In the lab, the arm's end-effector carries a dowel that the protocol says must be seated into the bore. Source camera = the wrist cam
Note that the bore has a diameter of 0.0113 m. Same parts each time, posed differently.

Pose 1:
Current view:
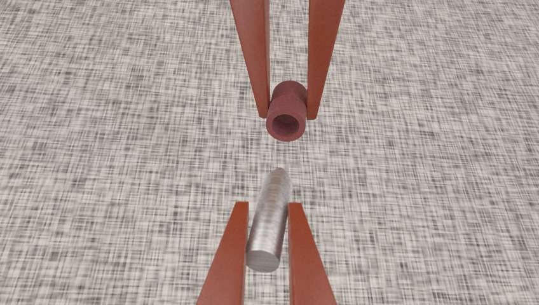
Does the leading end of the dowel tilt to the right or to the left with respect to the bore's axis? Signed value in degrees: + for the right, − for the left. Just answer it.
2
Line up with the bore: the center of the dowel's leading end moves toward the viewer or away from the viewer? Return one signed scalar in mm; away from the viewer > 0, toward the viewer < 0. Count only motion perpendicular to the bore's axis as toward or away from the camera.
1.3
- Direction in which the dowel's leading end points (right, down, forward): [0.16, -0.62, 0.77]

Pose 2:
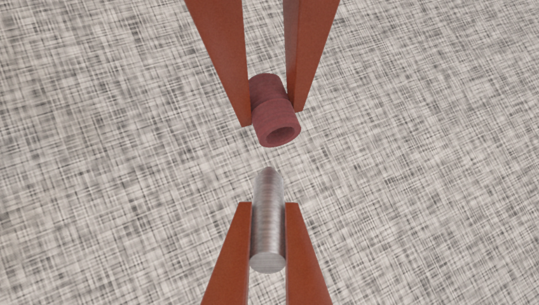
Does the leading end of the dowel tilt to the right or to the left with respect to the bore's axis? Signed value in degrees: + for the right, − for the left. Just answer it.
13
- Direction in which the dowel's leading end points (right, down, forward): [0.01, -0.64, 0.77]
